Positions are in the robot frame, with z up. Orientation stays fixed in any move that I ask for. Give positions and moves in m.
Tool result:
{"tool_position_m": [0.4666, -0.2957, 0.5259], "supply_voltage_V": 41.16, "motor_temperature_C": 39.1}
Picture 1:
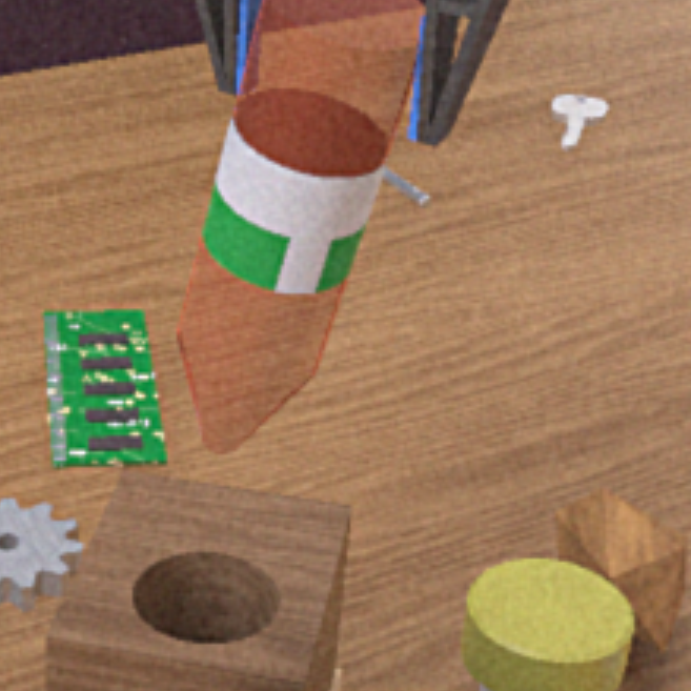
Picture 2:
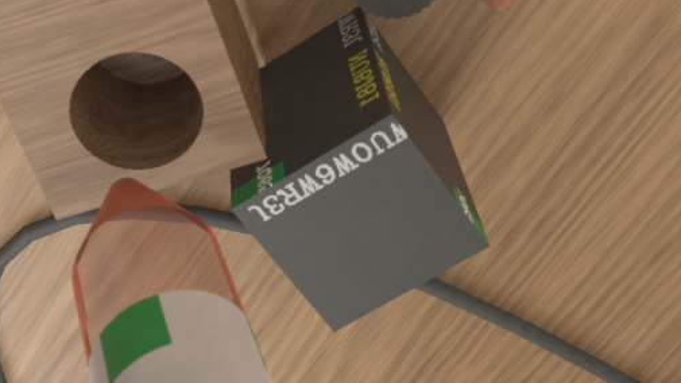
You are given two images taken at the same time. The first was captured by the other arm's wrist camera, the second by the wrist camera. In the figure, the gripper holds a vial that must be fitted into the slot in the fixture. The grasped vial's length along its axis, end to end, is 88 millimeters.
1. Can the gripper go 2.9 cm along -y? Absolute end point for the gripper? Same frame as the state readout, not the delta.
[0.4666, -0.3247, 0.5259]
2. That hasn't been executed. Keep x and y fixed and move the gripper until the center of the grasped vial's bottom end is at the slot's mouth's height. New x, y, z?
[0.4666, -0.2957, 0.4921]
